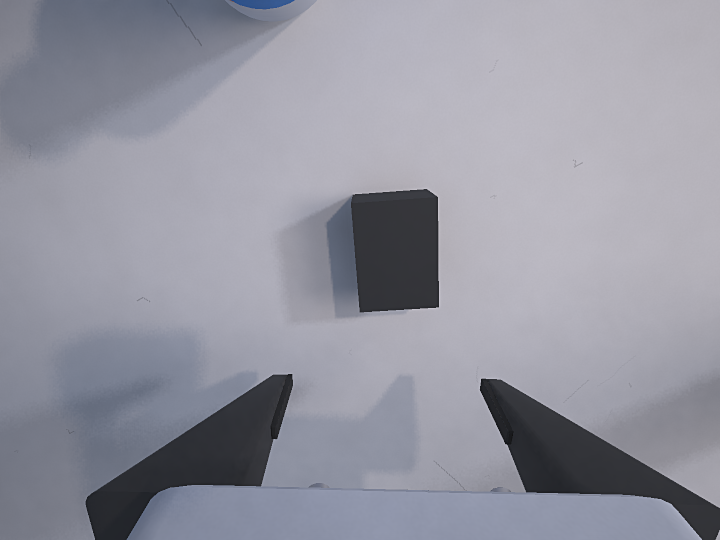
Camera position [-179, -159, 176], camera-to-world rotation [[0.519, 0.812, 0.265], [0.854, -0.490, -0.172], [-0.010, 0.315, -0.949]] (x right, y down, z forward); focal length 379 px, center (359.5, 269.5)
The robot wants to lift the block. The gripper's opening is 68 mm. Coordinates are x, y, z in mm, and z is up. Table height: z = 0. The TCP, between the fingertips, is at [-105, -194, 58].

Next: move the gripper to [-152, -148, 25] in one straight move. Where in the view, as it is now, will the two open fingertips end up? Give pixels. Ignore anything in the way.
[338, 189] and [511, 193]

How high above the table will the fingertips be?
25 mm

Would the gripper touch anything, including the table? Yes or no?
No
